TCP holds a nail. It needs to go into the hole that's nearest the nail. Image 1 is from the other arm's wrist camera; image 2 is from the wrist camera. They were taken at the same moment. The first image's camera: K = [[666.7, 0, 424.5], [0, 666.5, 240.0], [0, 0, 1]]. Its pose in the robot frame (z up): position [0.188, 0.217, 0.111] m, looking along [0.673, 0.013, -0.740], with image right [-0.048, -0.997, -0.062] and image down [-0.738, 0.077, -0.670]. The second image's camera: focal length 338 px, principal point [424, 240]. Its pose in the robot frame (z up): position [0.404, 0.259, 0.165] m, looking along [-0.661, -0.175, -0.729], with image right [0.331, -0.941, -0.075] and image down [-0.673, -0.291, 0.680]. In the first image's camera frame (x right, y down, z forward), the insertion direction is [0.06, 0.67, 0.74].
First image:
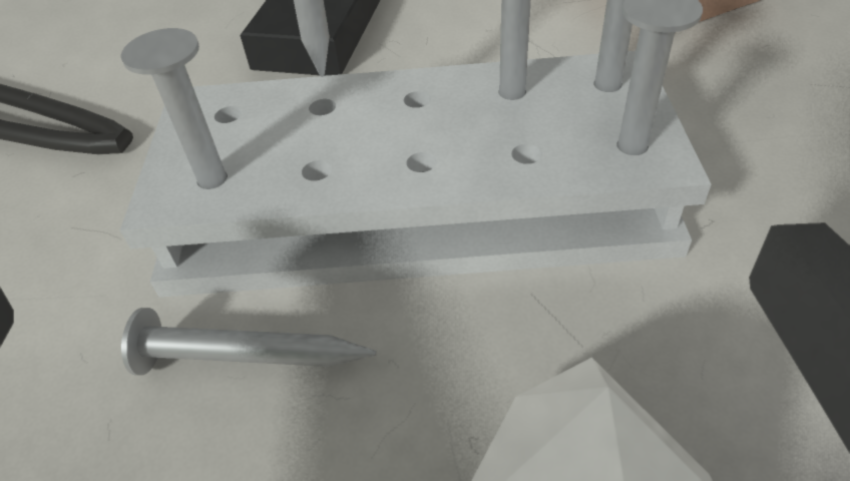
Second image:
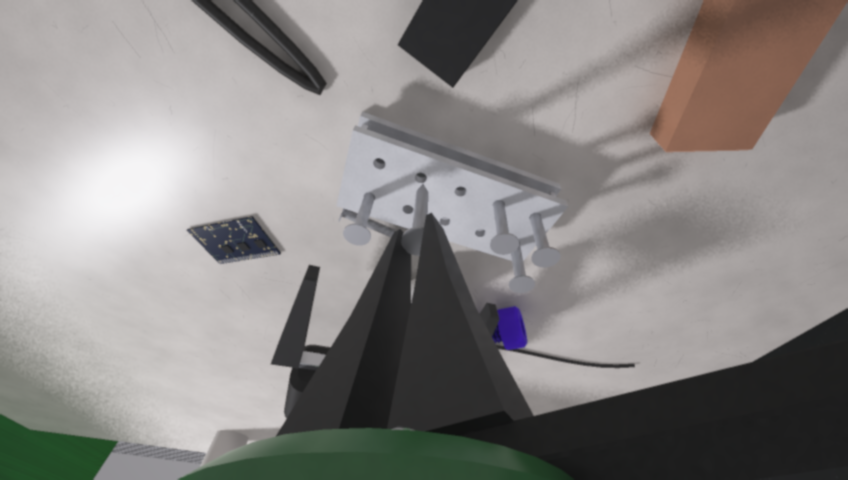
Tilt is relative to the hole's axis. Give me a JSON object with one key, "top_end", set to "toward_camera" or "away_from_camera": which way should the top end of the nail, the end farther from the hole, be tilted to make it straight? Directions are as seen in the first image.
{"top_end": "toward_camera"}
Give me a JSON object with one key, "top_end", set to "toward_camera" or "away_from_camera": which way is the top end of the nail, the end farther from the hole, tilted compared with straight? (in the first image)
{"top_end": "away_from_camera"}
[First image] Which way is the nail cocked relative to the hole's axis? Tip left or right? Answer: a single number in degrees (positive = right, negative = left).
-1
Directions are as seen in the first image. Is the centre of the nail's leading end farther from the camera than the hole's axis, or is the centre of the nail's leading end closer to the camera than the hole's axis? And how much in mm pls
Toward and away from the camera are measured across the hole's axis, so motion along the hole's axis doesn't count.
1 mm farther
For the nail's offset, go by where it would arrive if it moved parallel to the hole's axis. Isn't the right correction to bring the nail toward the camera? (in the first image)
Yes
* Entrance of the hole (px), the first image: [322, 107]
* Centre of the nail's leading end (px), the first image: [322, 76]
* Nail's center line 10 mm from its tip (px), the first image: [314, 32]
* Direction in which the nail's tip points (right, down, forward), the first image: [0.06, 0.75, 0.66]
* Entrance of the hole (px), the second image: [420, 178]
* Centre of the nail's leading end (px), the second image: [422, 184]
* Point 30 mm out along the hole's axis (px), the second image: [415, 215]
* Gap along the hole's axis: 7 mm
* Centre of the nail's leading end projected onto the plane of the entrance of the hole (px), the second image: [424, 176]
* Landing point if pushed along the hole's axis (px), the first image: [327, 102]
